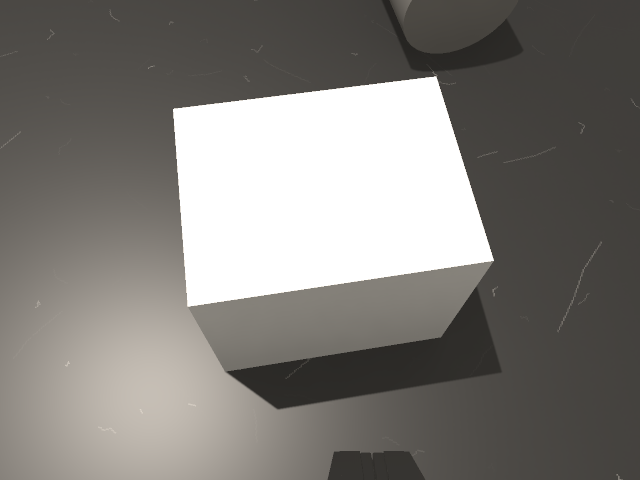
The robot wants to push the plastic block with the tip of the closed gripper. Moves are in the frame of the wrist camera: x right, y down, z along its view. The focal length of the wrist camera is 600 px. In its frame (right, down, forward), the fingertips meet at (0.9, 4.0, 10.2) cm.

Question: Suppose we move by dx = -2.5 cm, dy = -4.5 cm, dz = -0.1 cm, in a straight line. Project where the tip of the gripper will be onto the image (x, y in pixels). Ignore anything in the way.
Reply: (220, 207)

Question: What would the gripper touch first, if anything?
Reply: The plastic block
